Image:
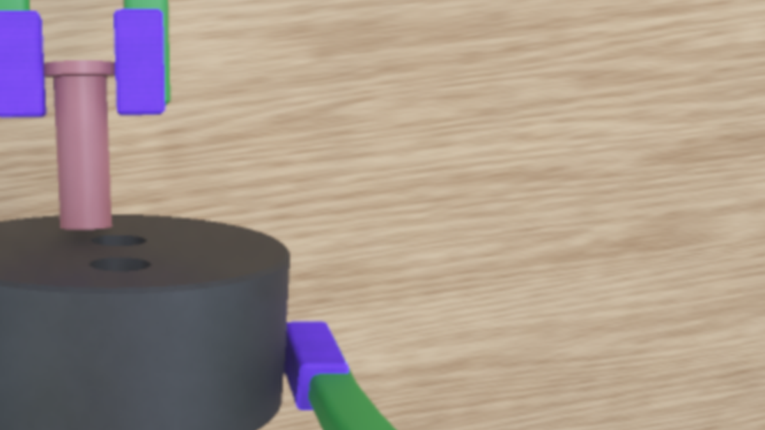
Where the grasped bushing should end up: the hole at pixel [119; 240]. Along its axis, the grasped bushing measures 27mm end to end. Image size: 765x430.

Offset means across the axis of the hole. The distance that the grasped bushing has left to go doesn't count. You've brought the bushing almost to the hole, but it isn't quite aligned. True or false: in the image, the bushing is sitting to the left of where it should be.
True
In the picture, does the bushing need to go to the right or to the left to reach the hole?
It needs to go to the right.
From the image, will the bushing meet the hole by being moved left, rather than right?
No
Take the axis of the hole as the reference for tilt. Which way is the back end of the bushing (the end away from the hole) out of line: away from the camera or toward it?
Away from the camera
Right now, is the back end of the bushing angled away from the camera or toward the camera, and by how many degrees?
Away from the camera, 6 degrees
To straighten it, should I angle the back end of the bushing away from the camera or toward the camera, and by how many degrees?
Toward the camera, 6 degrees
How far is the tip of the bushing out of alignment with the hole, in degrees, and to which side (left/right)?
2 degrees, right
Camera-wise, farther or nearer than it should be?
Farther
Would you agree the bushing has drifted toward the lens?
No
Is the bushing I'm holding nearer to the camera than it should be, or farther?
It's farther than it should be.
